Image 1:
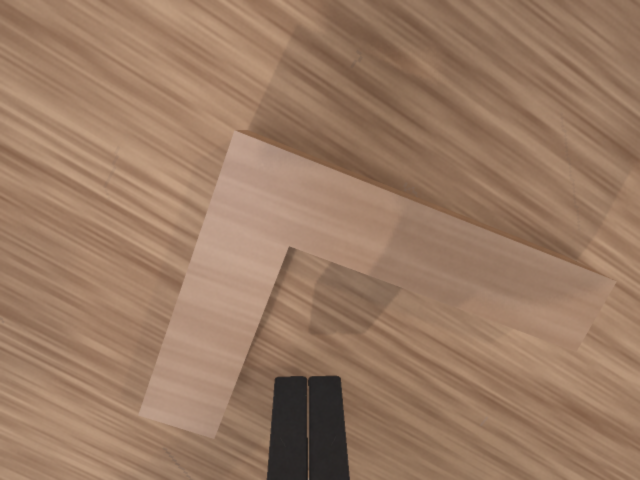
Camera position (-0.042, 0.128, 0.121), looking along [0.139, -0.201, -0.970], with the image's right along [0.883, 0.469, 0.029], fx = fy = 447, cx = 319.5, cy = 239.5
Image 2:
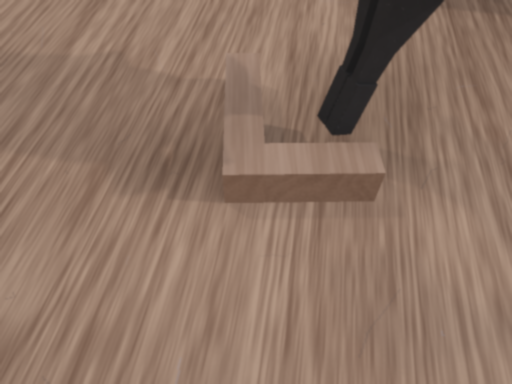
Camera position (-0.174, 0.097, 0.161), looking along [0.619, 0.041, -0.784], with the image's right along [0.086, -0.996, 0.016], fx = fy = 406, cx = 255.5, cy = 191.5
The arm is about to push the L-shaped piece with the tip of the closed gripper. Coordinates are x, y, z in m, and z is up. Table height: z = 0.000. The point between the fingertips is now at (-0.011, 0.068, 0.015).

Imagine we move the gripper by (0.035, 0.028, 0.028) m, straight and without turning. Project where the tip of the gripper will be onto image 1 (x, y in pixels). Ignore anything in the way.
(523, 433)

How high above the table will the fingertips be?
0.044 m

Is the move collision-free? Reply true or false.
true

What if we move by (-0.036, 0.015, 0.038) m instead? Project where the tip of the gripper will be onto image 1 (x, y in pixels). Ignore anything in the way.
(160, 363)
